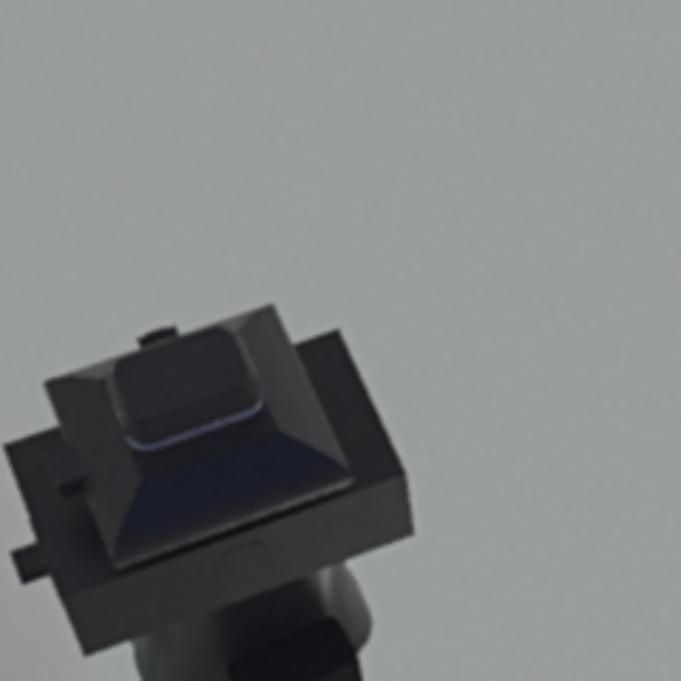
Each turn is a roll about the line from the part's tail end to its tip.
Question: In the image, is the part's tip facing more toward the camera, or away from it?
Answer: Toward
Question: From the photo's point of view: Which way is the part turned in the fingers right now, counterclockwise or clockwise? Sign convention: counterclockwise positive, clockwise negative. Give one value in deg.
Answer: -6
